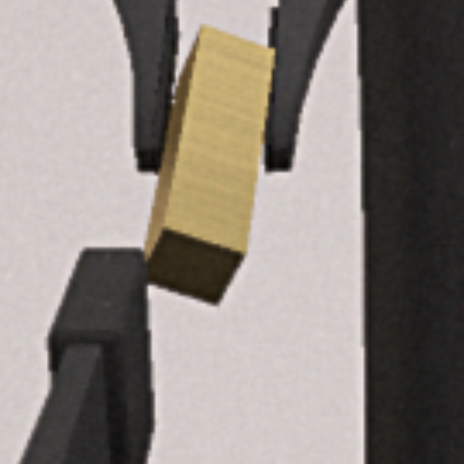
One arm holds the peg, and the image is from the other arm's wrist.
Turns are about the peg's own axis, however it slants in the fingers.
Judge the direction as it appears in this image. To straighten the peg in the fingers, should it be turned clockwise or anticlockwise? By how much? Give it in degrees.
23.8° anticlockwise
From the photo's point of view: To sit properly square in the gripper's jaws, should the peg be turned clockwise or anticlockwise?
anticlockwise
